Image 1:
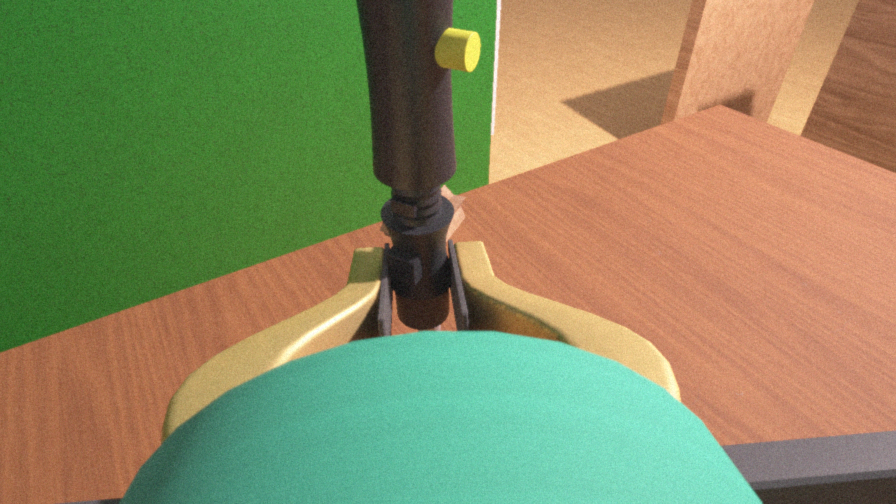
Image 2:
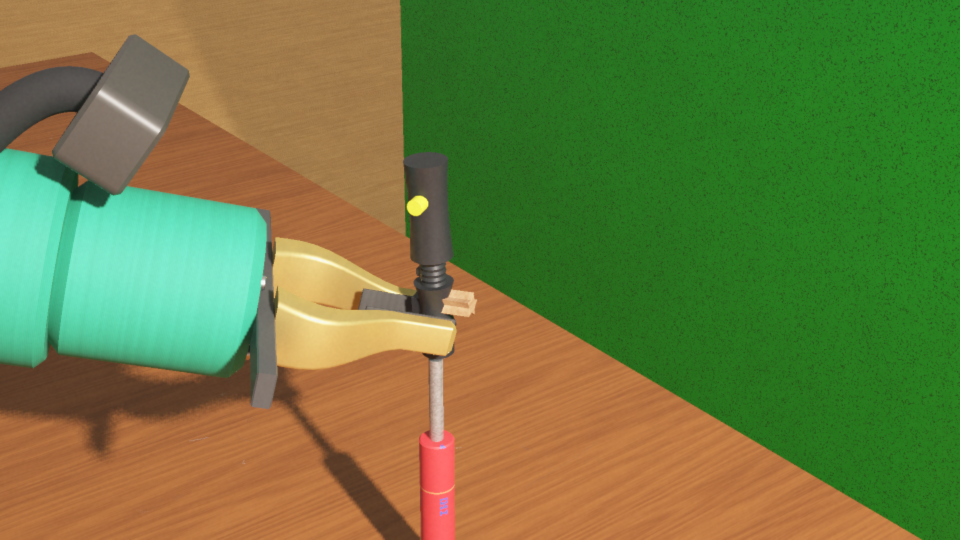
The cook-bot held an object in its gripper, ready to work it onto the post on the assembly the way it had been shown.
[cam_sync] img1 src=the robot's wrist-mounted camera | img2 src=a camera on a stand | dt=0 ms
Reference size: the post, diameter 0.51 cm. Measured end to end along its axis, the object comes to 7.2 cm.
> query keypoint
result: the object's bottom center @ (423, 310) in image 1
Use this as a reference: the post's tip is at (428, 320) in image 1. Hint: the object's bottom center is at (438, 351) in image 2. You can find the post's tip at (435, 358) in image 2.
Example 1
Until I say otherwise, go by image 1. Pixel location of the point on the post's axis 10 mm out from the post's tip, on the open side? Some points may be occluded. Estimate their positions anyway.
(427, 287)
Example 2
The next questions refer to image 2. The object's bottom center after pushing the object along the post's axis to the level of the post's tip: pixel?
(438, 356)
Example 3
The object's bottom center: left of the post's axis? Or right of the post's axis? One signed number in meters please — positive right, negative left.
0.0010
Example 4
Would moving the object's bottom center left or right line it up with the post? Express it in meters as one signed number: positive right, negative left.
-0.0010
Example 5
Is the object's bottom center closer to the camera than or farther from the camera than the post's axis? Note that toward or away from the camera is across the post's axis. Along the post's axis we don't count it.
farther
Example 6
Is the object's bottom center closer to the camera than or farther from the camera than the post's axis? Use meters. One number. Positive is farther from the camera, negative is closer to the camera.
0.0013
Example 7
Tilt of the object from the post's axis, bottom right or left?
right
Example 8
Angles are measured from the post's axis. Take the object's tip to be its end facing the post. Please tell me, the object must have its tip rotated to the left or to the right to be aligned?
To the left.
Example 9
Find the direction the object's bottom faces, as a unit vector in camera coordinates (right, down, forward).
[0.05, 0.90, 0.43]
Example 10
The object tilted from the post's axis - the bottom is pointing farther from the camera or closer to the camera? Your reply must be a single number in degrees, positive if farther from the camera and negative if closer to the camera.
0
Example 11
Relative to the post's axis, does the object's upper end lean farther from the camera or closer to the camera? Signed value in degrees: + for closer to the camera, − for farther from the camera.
0
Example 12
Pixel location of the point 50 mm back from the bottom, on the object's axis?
(429, 221)
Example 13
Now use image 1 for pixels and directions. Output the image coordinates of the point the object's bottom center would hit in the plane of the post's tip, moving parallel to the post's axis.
(423, 317)
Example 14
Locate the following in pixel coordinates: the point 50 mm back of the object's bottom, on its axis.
(410, 99)
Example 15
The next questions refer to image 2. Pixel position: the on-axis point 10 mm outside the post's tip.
(435, 333)
